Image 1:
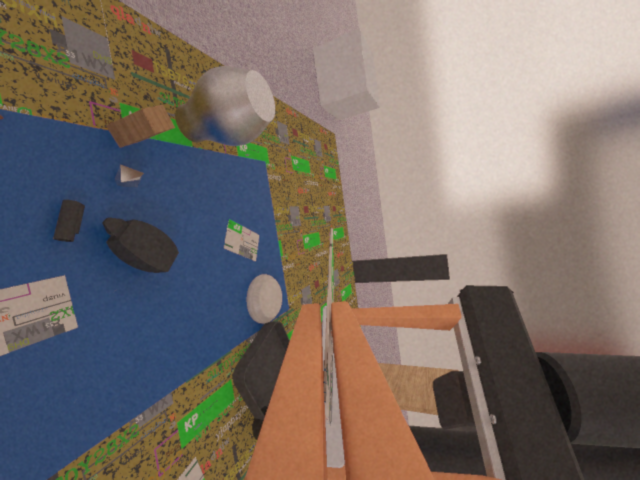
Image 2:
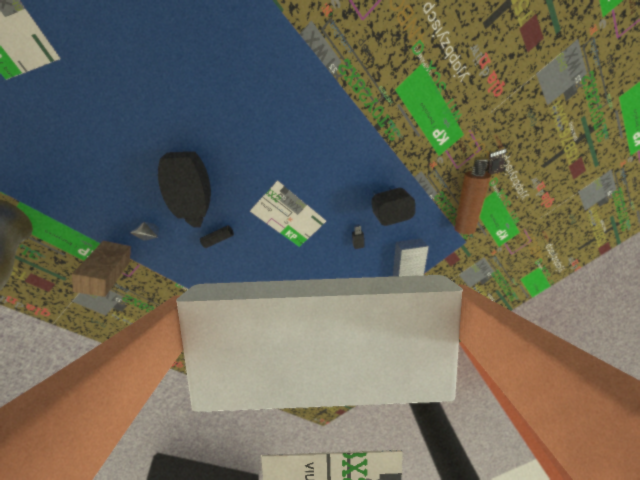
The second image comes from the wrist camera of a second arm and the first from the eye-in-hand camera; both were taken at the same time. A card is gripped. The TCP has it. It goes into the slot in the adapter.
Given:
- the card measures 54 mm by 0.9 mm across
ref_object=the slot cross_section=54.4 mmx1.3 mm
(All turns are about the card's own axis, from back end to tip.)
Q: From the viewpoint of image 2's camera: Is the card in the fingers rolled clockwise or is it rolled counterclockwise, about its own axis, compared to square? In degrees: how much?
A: counterclockwise, 6°
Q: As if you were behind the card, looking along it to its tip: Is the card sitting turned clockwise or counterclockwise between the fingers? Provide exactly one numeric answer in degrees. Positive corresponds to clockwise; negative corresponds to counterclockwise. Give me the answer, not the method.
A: +6
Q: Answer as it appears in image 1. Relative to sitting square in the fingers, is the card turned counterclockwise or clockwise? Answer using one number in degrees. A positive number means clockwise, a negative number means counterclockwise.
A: +6
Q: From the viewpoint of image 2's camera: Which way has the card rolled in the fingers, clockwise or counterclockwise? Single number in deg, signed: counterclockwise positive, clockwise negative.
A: +6
